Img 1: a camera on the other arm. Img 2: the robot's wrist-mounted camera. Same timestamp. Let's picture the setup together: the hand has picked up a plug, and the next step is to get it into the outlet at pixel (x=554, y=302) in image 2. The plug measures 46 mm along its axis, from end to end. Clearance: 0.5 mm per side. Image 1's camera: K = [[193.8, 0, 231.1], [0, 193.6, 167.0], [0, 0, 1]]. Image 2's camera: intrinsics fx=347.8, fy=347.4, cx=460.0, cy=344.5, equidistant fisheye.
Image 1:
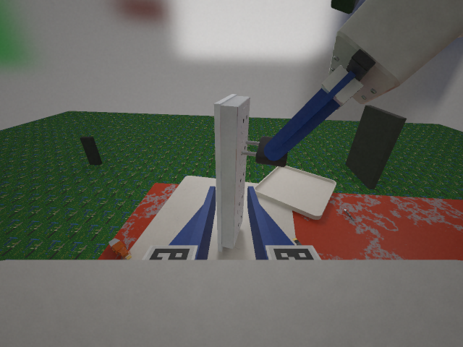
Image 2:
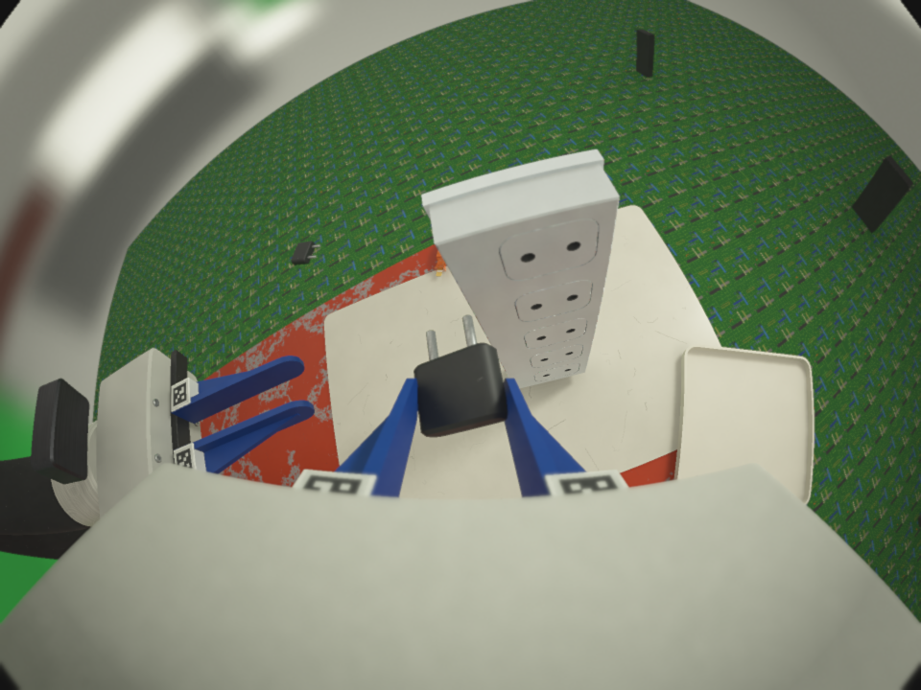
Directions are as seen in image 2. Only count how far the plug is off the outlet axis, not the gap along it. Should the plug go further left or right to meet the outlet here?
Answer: right
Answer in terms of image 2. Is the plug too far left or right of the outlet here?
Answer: left
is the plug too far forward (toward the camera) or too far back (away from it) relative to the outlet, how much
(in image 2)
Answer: too far forward, 23.9 mm
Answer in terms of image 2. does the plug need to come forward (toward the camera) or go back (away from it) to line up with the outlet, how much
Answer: back, 23.9 mm
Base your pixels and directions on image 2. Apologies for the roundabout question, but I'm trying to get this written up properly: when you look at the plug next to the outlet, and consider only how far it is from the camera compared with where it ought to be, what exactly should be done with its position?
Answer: Move it farther from the camera
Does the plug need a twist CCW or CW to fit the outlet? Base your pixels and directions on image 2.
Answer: It needs a 15° twist CW.
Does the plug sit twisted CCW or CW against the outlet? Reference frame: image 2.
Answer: It sits twisted 15° CCW.
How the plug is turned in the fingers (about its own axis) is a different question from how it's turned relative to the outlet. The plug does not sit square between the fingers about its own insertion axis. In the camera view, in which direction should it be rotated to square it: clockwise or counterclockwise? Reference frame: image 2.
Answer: Clockwise
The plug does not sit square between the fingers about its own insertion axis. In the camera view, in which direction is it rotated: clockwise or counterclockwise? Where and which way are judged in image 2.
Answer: Counterclockwise
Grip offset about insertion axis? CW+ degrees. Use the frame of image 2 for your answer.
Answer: -30°
